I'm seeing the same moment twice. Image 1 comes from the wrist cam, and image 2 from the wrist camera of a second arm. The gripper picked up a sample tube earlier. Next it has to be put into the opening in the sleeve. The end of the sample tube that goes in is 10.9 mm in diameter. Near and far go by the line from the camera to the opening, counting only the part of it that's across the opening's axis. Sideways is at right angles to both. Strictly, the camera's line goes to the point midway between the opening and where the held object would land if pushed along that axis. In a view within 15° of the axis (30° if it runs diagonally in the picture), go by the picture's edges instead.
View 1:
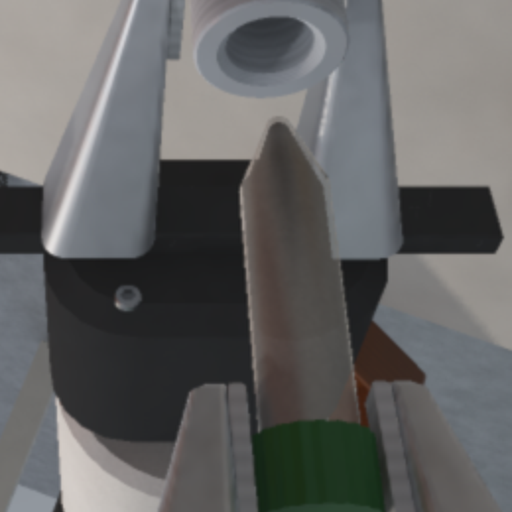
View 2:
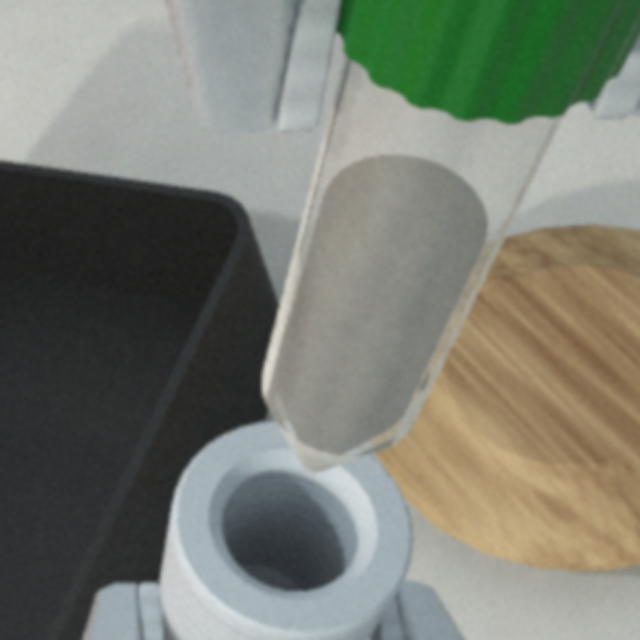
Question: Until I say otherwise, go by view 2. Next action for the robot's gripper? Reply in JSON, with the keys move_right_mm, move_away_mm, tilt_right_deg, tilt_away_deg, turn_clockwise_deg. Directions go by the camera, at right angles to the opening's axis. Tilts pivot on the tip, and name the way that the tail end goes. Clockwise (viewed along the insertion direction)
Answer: {"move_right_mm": 0.0, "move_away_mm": 0.0, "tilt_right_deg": 0, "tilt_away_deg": 0, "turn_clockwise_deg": 0}
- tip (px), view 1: (277,122)
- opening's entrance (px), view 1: (270,53)
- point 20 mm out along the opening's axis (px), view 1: (284,182)
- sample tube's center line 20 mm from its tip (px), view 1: (292,262)
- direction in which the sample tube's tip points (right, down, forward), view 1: [0.00, -0.88, 0.48]
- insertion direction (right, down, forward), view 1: [0.00, -0.88, 0.48]
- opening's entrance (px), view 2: (292,521)
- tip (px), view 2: (315,456)
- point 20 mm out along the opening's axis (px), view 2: (338,395)
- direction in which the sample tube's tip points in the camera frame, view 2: [0.02, 0.52, 0.86]
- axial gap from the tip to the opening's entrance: 11.2 mm
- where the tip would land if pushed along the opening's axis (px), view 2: (292,521)
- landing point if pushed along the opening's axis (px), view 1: (270,52)
